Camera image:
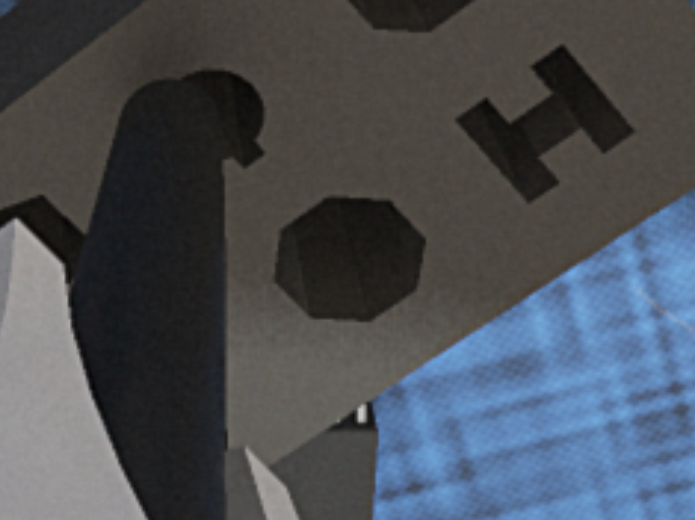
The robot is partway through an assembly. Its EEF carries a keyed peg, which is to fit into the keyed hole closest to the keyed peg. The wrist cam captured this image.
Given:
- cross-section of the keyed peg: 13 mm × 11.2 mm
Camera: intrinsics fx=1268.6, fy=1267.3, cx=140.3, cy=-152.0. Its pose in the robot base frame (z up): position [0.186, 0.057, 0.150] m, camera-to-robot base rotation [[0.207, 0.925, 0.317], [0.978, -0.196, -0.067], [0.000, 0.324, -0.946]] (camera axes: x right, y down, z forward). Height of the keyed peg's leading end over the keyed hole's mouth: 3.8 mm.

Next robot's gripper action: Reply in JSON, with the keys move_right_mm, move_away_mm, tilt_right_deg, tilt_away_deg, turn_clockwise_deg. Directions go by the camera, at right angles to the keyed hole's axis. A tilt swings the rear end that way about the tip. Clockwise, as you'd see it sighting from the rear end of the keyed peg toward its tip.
{"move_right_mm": 4.5, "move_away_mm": 1.0, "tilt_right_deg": 3, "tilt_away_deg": 15, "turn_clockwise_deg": -1}
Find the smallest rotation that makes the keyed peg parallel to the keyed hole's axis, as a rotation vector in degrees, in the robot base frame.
[-1, 15, 0]
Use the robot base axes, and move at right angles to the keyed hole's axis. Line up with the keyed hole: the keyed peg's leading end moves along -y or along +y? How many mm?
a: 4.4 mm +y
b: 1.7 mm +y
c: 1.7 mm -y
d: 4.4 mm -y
a
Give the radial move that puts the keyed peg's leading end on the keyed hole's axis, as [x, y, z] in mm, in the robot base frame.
[1.6, 4.4, 0.0]
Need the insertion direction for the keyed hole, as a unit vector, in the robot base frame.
[0.00, 0.00, -1.00]
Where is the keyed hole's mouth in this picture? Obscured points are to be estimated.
(212, 115)
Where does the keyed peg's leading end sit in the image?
(170, 129)
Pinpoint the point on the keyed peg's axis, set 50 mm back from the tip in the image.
(141, 346)
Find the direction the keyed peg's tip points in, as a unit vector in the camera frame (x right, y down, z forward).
[0.06, -0.07, 1.00]
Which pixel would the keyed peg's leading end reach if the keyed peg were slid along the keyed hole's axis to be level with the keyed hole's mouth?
(170, 110)
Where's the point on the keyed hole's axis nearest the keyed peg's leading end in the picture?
(213, 134)
